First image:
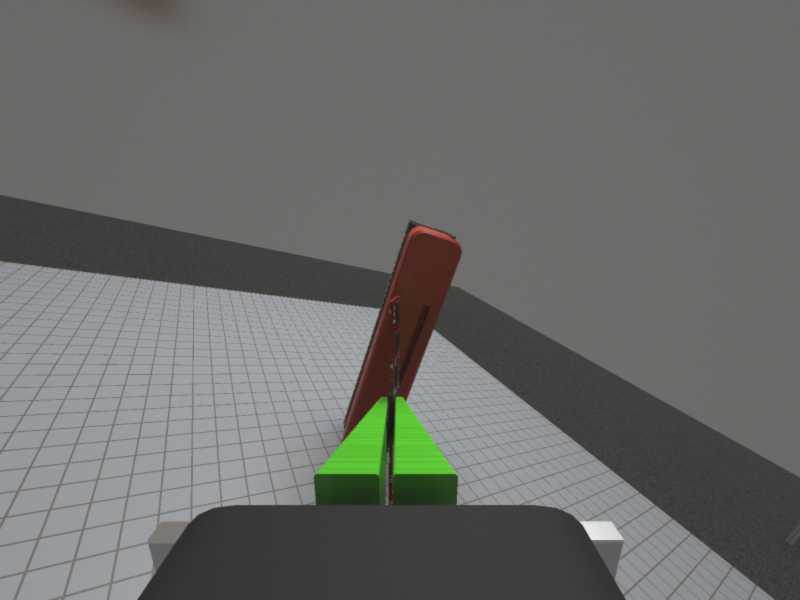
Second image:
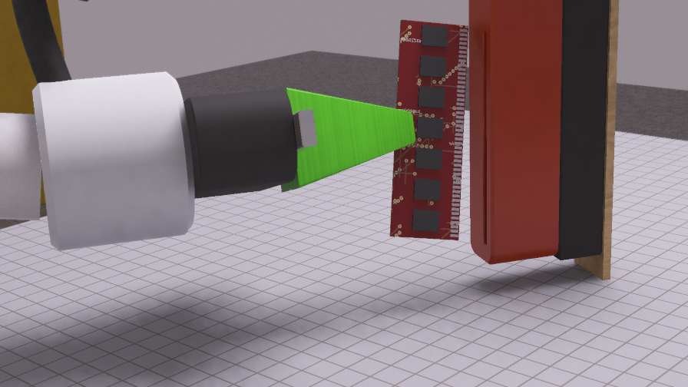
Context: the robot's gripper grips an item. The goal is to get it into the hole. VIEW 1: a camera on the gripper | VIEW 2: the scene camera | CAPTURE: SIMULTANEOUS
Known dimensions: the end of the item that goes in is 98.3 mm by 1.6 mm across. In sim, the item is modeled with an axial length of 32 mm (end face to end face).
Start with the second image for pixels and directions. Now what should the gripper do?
Tilt the item's back end 10.2° toward the bottom of the picture and 5.3° nearer to the camera, pivoting on its leading end. Twist it 18.2° clockwise, as seen from its back end. Shift the item 5 mm toward the bottom of the picture. Then guide it straight in.
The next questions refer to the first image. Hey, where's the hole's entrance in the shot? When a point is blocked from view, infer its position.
[396, 389]
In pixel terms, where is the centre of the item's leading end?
[397, 390]
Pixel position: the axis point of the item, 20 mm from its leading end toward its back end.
[393, 406]
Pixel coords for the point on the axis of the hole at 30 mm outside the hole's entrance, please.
[396, 423]
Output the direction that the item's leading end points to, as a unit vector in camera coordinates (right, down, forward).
[0.08, -0.08, 0.99]
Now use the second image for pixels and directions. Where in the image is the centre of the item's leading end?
[463, 132]
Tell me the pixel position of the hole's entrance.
[484, 141]
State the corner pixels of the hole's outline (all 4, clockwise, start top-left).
[482, 34], [485, 35], [486, 243], [483, 241]
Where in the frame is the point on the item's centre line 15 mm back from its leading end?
[431, 130]
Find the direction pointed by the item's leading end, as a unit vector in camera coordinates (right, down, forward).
[0.98, 0.06, 0.18]
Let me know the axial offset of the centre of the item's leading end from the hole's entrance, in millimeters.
10
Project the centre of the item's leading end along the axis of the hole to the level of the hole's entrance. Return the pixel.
[483, 130]
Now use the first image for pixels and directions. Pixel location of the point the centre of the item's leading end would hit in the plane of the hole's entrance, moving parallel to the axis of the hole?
[397, 380]
